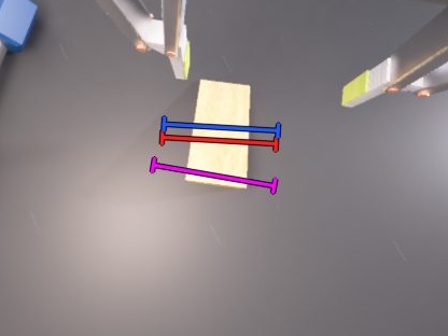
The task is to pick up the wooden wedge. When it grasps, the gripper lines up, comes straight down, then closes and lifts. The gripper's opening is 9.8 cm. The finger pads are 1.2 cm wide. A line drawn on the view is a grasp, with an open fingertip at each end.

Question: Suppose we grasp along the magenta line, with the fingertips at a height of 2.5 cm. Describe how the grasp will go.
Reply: It's held firmly, and lifts cleanly.
